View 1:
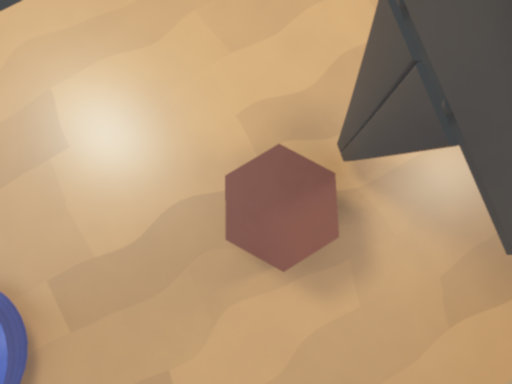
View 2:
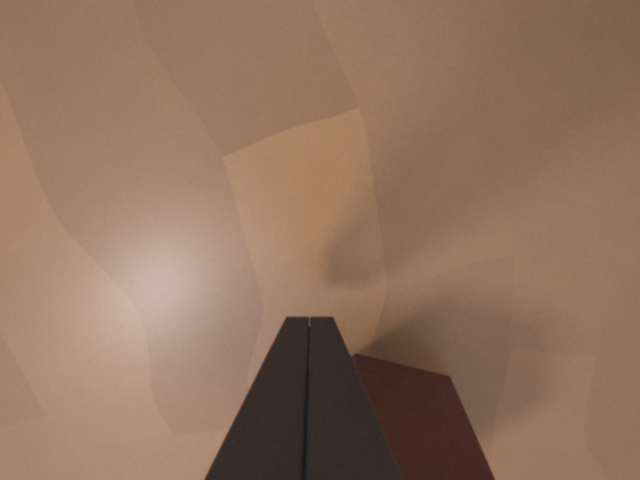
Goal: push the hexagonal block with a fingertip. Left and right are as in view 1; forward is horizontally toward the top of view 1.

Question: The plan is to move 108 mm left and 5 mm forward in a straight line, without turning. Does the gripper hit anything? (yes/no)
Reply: yes
